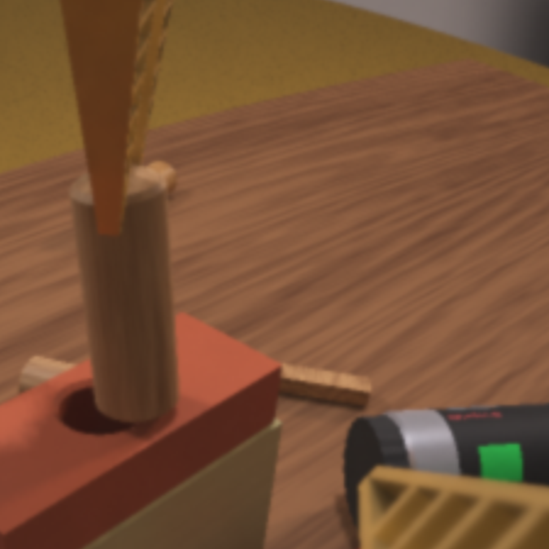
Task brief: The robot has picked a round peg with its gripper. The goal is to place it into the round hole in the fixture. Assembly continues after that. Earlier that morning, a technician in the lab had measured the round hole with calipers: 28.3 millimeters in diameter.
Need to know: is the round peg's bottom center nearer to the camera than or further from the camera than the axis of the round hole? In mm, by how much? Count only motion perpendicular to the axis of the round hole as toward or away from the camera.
0.6 mm nearer
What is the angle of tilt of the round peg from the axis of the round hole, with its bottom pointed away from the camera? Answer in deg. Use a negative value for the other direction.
0
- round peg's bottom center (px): (138,400)
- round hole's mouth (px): (100,405)
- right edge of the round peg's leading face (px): (174,398)
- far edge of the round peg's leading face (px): (137,380)
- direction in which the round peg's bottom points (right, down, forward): [0.05, 0.74, 0.67]
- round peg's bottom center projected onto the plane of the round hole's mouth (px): (137,406)
